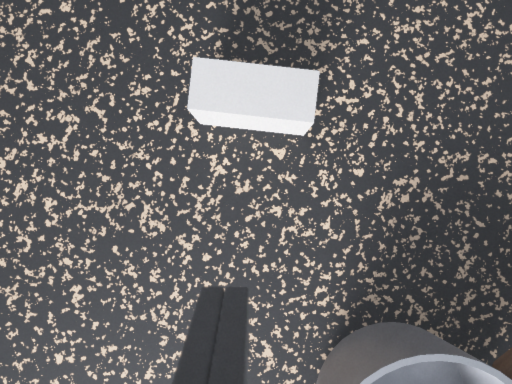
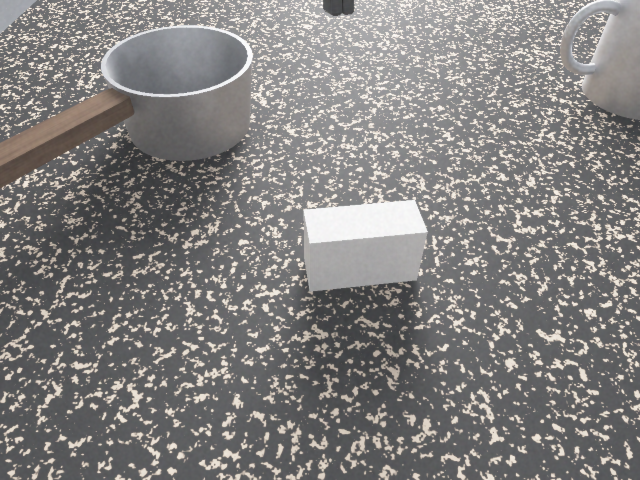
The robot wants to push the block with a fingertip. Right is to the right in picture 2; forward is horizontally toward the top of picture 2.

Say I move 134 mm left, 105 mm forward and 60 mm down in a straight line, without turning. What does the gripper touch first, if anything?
Nothing
